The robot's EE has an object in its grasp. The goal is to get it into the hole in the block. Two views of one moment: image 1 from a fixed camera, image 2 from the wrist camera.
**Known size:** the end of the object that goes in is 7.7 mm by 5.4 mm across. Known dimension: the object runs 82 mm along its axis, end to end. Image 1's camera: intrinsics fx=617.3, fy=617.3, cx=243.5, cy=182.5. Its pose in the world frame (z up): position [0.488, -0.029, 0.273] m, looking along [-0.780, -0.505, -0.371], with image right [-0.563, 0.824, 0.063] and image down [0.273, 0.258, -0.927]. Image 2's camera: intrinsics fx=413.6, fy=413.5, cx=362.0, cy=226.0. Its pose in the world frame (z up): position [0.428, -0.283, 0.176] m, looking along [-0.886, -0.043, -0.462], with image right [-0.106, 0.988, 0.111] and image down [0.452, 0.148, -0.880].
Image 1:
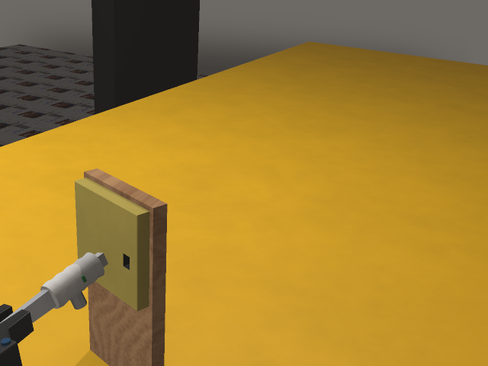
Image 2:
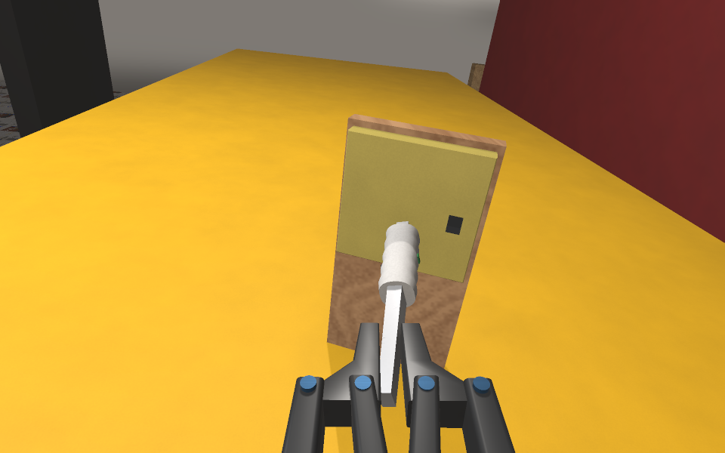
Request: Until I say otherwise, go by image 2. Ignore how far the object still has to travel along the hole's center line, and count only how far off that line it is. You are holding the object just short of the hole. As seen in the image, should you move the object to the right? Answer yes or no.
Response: Yes
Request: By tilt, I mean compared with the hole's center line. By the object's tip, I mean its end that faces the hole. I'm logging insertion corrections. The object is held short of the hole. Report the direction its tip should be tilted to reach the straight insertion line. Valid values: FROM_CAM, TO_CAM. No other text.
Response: FROM_CAM
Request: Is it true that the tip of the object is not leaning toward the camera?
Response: No
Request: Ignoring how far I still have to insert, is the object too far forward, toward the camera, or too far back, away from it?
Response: It's too far back.
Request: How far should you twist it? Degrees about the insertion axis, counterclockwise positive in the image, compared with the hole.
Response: -17
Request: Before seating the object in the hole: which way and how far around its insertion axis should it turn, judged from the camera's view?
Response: clockwise 17°
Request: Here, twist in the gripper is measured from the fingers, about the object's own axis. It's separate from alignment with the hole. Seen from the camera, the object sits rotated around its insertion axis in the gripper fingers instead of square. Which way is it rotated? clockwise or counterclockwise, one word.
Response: counterclockwise
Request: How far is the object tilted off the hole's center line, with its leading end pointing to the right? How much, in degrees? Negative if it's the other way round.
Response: -10
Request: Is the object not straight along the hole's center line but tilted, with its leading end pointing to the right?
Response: no
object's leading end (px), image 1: (103, 257)
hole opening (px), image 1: (126, 261)
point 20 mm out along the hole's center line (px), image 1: (96, 273)
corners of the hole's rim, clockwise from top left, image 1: (123, 253), (129, 257), (129, 270), (123, 266)
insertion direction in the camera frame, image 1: [0.70, -0.23, 0.68]
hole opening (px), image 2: (454, 225)
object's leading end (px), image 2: (403, 228)
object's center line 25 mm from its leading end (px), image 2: (399, 266)
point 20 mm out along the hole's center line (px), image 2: (450, 246)
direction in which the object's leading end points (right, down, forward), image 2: [0.14, -0.63, 0.77]
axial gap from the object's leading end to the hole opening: 1.2 mm
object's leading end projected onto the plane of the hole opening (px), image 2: (404, 226)
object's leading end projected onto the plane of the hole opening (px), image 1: (105, 257)
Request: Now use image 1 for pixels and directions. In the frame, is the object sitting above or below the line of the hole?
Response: Above
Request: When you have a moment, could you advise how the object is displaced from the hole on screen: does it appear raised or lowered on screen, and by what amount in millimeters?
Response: Raised, 6.7 mm
